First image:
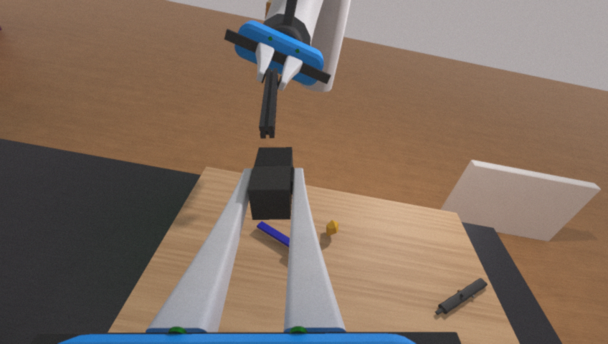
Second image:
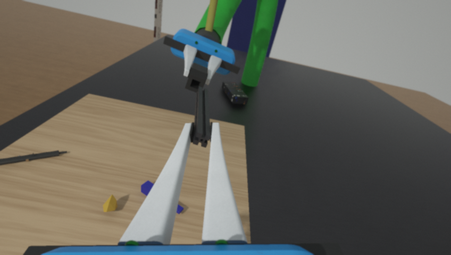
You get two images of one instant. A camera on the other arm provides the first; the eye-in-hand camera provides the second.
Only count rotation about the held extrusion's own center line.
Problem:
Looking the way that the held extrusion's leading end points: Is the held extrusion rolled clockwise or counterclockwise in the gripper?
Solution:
clockwise
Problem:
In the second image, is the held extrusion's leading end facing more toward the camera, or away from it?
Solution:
away
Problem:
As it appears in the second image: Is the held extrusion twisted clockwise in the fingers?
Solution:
yes
